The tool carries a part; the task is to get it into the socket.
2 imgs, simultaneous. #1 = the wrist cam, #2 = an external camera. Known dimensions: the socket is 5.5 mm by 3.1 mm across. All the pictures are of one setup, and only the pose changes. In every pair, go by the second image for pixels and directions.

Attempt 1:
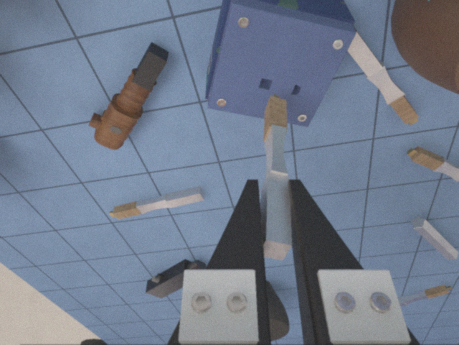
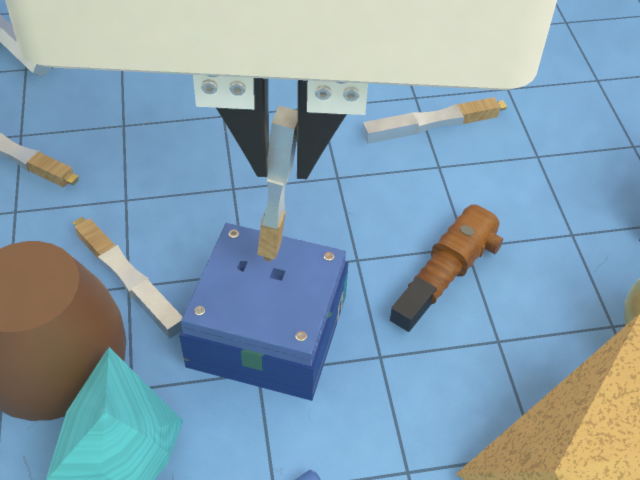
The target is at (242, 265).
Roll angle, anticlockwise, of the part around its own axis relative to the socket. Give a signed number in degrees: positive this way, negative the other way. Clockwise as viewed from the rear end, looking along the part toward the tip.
+1.3
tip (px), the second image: (268, 256)
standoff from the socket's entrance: 10.1 mm

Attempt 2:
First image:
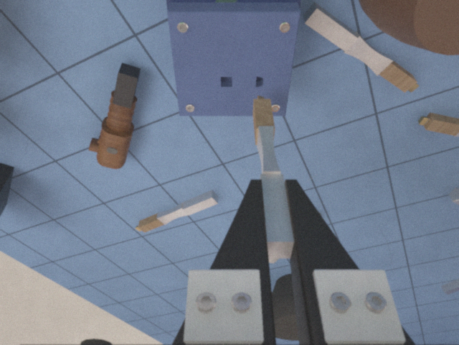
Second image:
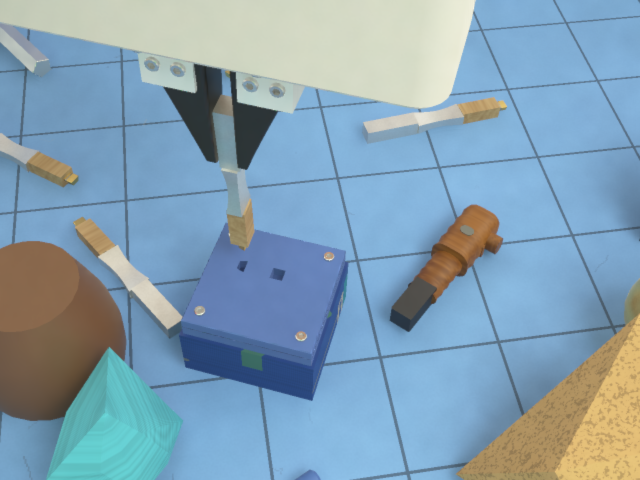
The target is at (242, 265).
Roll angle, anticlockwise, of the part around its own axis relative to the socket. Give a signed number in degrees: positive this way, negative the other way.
0.0
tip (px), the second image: (243, 244)
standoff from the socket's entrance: 9.2 mm

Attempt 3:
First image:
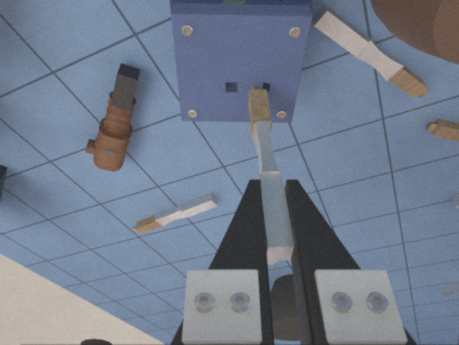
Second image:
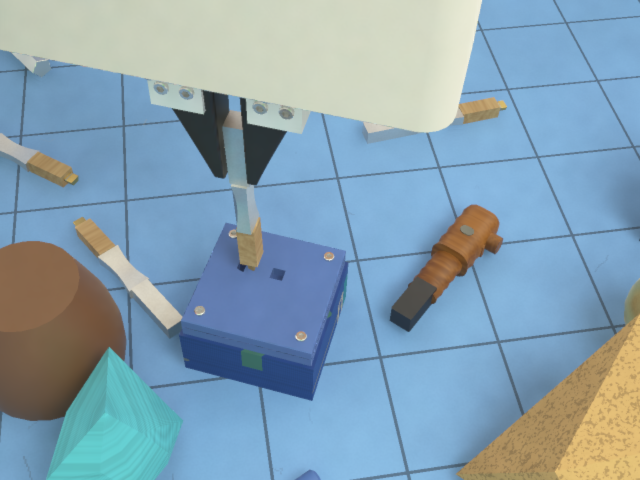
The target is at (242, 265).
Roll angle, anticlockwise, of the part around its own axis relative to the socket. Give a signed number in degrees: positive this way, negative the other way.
+1.0
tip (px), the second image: (252, 265)
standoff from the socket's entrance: 0.9 mm

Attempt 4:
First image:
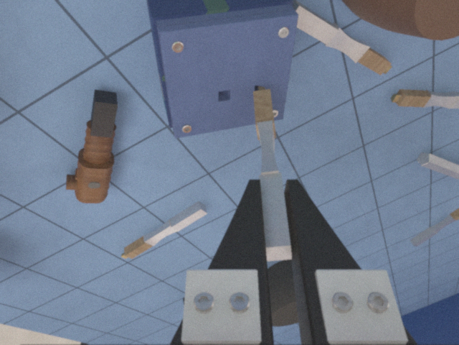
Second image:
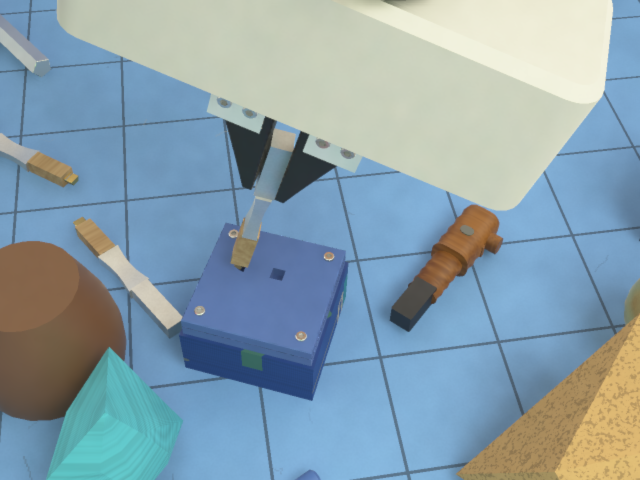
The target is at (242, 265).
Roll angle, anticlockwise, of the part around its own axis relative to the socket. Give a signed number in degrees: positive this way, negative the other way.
+10.4
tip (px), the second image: (238, 263)
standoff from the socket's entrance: 0.6 mm
